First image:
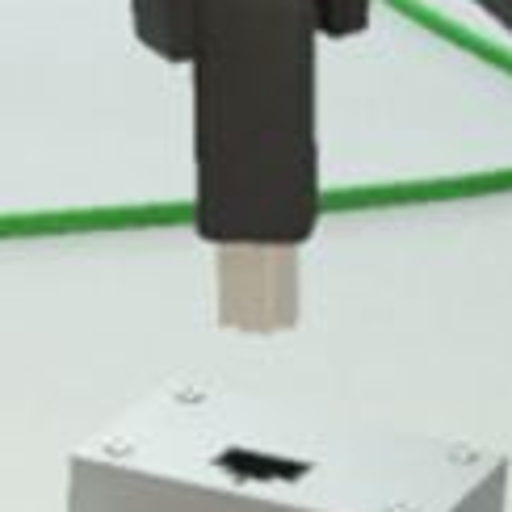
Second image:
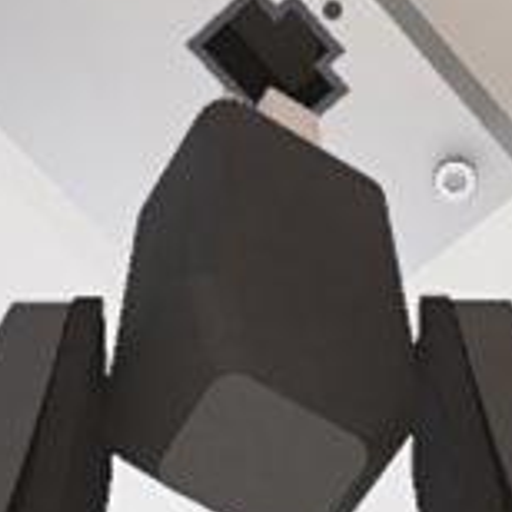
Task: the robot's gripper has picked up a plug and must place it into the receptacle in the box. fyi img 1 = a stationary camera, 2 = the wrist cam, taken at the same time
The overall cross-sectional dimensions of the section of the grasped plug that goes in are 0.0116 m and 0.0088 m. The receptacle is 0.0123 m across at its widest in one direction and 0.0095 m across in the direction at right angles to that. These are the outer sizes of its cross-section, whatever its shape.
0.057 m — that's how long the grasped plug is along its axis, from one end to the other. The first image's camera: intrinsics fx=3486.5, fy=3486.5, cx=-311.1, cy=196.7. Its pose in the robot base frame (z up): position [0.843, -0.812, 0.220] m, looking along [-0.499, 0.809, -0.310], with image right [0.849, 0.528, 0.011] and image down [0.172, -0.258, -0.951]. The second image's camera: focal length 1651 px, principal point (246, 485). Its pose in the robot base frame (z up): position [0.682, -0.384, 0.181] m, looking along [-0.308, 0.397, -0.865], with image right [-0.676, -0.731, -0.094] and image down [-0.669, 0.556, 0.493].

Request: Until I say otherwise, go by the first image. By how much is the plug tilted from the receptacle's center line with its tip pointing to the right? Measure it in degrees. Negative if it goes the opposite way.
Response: 5
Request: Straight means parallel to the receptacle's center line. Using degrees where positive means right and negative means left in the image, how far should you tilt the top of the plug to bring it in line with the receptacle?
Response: 5°
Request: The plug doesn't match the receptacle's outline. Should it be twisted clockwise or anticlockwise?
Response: clockwise
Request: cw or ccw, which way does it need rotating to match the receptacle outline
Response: cw
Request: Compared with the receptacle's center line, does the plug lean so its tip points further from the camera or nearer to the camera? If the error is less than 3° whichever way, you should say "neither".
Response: neither
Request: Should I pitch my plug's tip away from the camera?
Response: No.
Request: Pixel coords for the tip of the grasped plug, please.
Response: (259, 321)
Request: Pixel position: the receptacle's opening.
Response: (261, 464)
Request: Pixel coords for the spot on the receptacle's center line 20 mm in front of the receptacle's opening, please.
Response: (270, 342)
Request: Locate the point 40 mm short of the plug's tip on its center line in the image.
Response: (254, 70)
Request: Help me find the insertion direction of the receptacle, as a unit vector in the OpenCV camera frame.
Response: [-0.01, 0.95, 0.31]
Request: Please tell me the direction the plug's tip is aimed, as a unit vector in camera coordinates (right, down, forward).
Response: [0.07, 0.94, 0.33]
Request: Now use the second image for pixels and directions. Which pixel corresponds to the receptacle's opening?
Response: (268, 67)
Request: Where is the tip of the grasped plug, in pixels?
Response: (261, 153)
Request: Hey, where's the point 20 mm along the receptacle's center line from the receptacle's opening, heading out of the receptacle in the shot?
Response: (249, 128)
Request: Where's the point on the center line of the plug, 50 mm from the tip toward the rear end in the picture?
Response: (262, 409)
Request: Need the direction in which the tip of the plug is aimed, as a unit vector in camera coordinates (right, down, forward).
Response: [0.01, -0.50, 0.87]
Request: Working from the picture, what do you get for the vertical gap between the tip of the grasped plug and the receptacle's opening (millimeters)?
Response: 23.0 mm
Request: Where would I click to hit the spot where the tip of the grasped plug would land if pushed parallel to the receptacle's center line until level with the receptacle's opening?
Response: (280, 80)
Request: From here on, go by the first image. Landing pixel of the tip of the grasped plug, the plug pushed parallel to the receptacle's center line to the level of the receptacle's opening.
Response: (250, 462)
